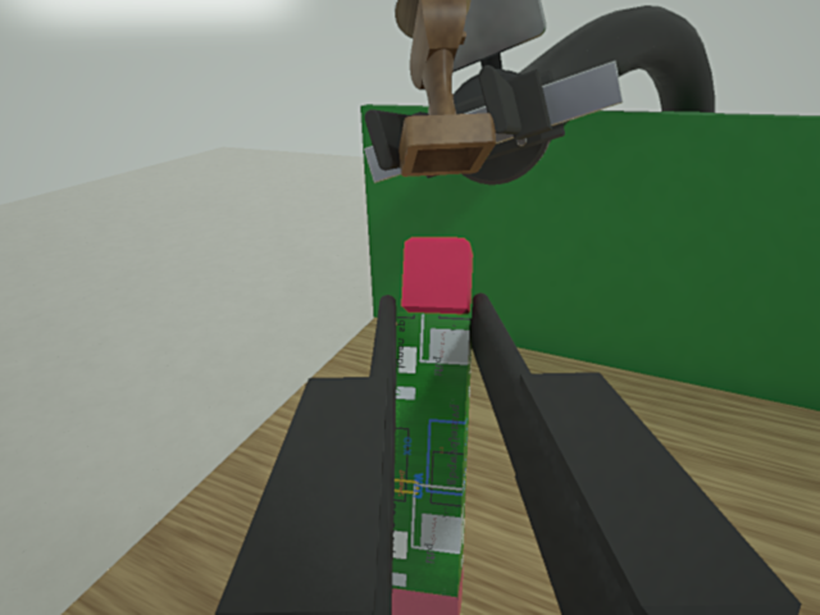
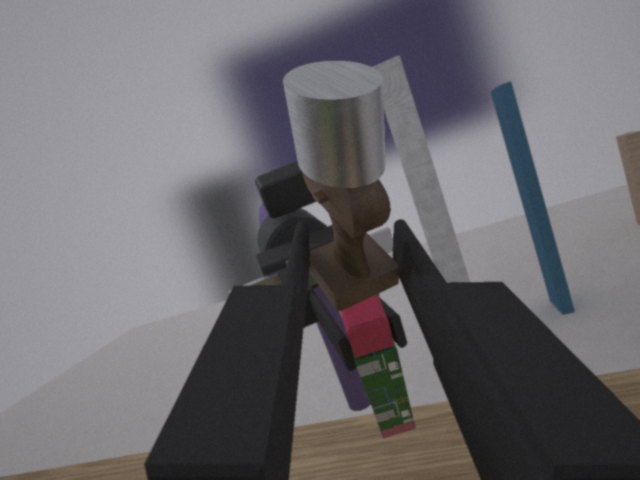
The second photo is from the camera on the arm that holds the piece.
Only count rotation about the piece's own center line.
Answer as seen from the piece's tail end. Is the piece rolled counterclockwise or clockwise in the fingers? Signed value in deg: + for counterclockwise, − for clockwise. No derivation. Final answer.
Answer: +26
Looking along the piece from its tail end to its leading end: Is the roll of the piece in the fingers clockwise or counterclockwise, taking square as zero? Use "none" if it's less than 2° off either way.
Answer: Counterclockwise
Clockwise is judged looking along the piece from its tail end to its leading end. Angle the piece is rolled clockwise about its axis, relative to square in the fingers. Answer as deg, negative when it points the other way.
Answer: -26
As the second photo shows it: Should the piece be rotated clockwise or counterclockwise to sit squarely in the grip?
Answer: Clockwise
